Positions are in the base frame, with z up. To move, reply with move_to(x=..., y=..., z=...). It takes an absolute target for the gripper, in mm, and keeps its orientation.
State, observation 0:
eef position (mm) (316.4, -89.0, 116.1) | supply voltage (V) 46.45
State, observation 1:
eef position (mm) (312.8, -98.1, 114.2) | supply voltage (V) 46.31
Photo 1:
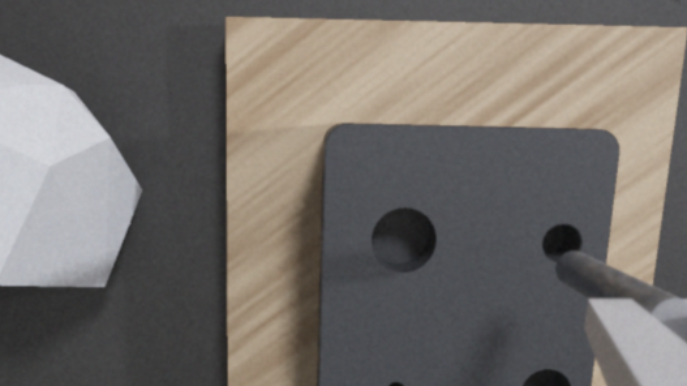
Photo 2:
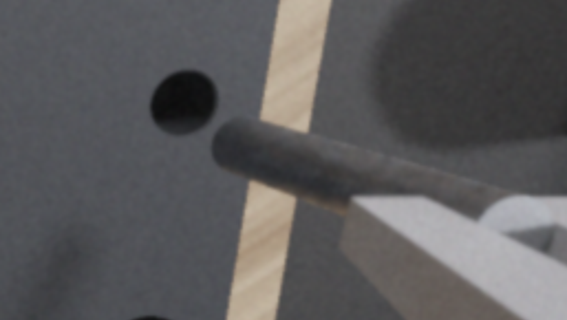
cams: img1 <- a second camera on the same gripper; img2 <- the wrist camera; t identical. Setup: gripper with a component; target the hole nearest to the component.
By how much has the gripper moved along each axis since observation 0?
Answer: (-3.6, -9.1, -1.9)
